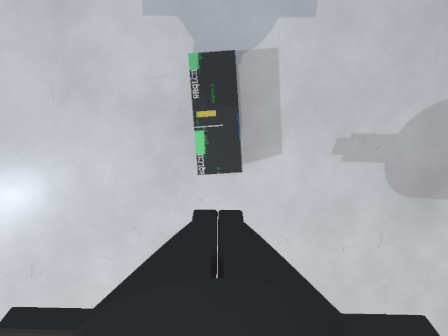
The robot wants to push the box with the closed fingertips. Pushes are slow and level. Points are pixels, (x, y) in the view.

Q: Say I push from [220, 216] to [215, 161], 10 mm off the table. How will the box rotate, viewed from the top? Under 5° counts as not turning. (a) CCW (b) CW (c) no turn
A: c
